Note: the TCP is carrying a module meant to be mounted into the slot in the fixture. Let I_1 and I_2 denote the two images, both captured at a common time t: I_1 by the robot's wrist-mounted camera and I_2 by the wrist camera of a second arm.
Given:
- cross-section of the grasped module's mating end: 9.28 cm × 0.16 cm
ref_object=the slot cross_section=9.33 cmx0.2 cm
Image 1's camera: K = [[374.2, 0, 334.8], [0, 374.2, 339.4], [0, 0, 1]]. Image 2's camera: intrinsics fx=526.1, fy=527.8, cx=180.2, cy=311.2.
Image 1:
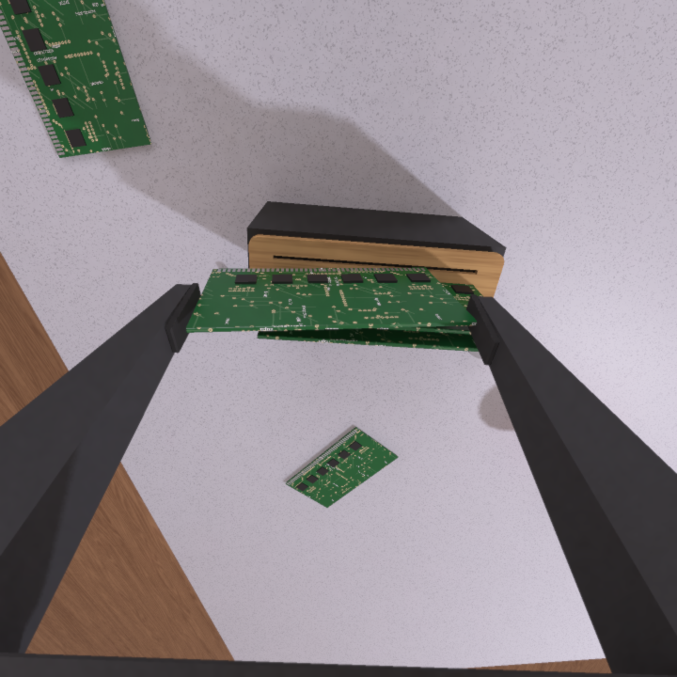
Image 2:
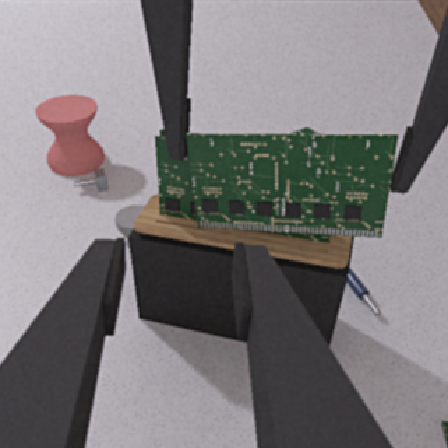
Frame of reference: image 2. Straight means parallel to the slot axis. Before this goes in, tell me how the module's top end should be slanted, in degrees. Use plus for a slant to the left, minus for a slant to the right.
-6°
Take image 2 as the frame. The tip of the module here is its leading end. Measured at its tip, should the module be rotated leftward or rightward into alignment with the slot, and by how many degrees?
Leftward, 6°
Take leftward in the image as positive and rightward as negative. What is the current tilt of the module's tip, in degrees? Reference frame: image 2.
-6°
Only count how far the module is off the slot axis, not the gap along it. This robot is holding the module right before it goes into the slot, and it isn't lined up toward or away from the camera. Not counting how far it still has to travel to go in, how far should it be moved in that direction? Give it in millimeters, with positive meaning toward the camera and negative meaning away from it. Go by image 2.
-2 mm
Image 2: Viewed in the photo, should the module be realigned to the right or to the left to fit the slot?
Left
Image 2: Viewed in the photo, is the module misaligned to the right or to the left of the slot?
Right
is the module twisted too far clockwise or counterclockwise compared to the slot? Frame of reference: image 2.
counterclockwise
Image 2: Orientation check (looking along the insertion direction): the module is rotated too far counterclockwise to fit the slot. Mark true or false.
True
